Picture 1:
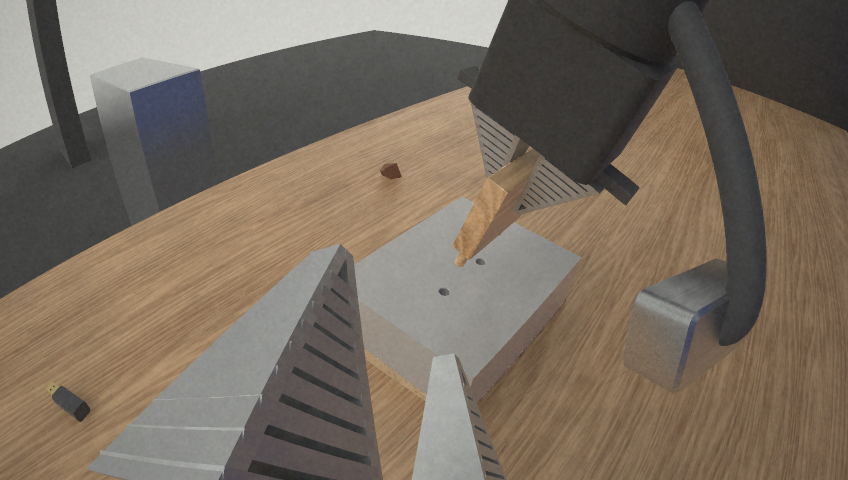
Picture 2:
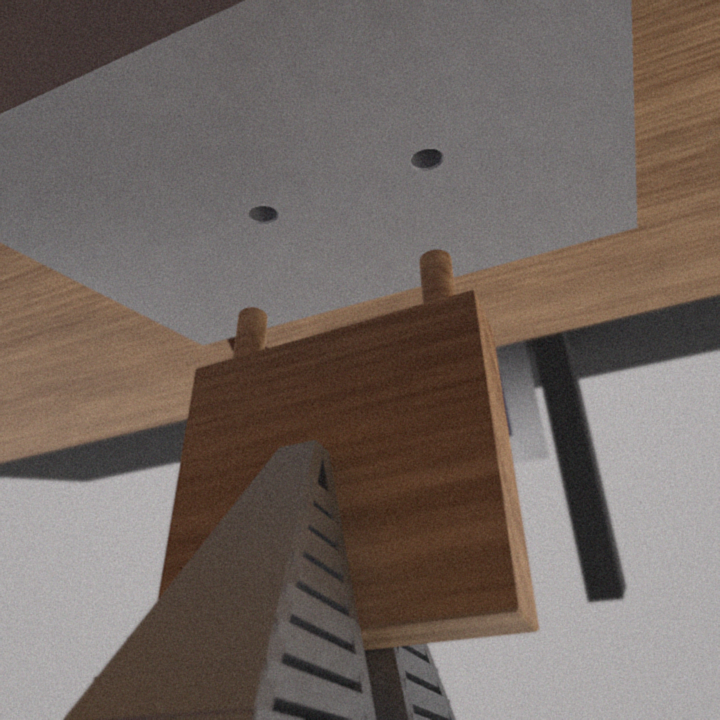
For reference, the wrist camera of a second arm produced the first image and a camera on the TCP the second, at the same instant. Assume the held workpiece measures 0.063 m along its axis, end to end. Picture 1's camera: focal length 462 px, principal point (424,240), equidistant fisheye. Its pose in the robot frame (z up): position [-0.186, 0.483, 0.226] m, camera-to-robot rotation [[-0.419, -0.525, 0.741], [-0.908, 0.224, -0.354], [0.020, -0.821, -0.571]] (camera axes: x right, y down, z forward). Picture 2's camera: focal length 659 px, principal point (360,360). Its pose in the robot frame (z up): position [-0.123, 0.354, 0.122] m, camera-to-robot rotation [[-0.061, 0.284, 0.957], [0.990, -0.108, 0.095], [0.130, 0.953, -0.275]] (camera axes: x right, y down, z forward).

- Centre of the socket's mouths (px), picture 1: (463,275)
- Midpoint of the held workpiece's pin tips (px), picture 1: (478,247)
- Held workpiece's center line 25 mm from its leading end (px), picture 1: (495,218)
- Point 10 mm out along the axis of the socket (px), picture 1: (465,263)
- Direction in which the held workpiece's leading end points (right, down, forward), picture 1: [-0.28, 0.63, 0.72]
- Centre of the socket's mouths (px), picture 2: (341,188)
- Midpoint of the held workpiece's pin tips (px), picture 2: (339,287)
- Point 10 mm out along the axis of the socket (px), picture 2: (345,229)
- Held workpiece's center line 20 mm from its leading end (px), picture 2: (338,375)
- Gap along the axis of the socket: 26.0 mm
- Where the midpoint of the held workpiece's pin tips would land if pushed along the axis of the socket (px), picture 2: (327,172)
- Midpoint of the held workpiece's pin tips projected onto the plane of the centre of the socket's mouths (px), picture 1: (472,280)
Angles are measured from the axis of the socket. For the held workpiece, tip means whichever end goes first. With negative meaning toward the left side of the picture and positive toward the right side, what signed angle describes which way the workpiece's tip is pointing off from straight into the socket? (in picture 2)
+5°
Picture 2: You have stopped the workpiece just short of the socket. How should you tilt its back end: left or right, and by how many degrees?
Right, 5°
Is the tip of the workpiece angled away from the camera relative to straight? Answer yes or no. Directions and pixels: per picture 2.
yes
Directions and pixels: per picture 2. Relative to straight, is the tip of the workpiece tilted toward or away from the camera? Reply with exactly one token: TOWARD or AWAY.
AWAY
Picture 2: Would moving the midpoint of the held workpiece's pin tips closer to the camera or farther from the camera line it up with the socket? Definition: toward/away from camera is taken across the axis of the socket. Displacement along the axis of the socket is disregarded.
Farther
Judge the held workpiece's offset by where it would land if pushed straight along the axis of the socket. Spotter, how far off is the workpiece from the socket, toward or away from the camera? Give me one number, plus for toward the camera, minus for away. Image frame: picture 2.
+6.0 mm
